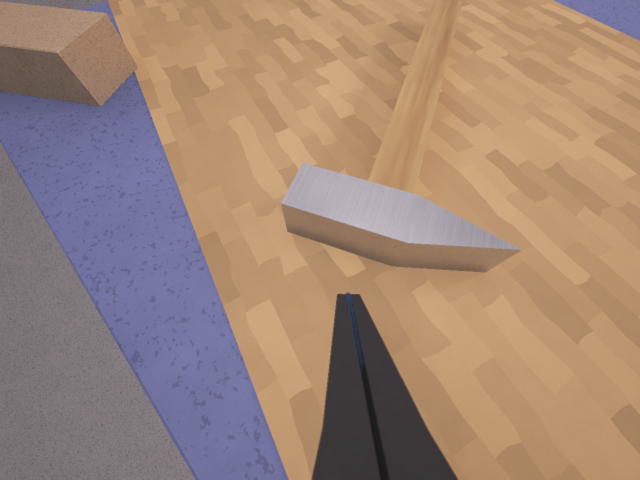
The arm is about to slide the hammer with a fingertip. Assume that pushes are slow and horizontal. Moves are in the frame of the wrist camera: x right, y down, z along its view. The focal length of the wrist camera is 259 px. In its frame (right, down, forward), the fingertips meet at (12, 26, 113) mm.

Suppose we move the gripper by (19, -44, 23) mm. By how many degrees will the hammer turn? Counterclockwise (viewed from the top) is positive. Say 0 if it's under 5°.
0

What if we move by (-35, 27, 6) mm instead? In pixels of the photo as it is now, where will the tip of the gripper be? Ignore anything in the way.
(269, 356)

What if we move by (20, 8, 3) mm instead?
(390, 315)

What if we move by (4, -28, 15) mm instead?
(352, 235)

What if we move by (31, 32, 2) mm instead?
(417, 369)

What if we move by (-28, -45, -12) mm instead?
(279, 190)

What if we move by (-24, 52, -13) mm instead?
(287, 442)

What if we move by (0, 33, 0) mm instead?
(347, 376)
